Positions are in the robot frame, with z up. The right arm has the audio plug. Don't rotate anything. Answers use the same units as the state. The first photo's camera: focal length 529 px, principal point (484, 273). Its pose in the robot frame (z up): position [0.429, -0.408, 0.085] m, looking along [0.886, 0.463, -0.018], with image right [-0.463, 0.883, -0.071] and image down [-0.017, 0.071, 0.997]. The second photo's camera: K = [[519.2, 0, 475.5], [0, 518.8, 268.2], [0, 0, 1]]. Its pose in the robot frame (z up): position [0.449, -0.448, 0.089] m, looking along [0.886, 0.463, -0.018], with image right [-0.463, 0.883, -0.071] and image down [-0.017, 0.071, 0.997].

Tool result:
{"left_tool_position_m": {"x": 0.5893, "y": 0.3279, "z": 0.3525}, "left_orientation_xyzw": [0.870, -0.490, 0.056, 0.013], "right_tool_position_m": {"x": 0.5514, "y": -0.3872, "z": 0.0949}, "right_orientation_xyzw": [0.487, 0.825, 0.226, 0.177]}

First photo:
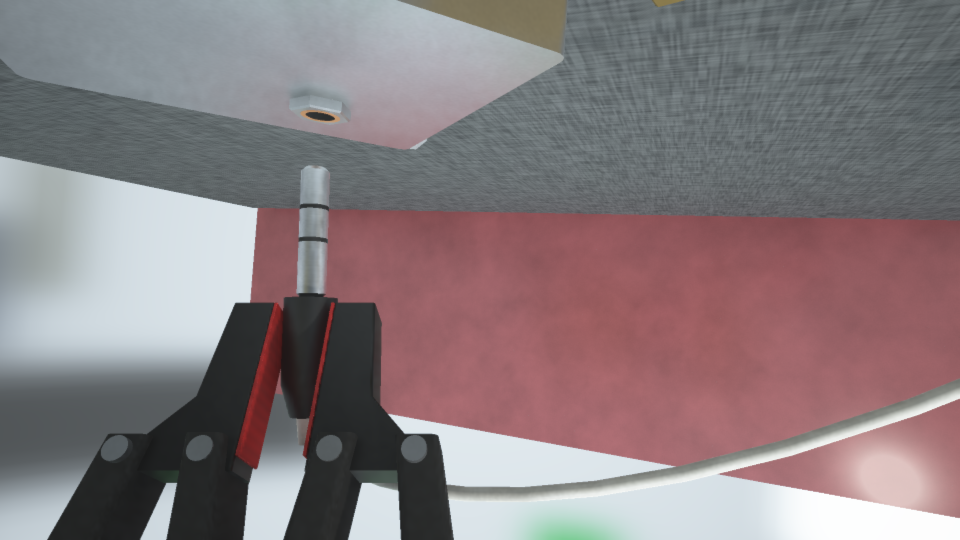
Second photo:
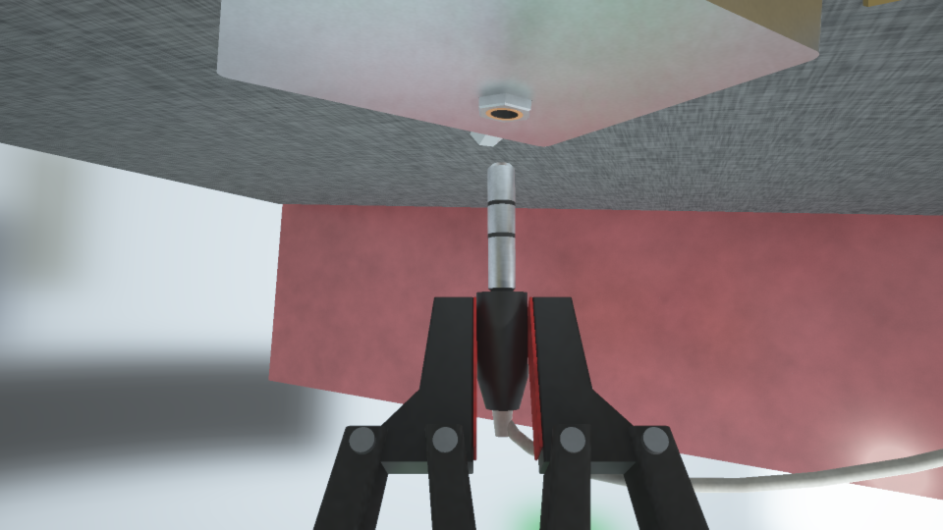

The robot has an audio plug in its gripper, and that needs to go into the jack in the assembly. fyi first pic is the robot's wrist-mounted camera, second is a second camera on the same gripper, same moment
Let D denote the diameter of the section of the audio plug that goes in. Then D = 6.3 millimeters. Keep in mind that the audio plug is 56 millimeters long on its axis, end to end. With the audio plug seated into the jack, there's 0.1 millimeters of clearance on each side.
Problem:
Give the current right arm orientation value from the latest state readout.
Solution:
[0.487, 0.825, 0.226, 0.177]

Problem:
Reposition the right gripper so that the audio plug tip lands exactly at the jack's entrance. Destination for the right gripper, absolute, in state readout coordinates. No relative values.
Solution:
{"x": 0.5521, "y": -0.3869, "z": 0.0826}
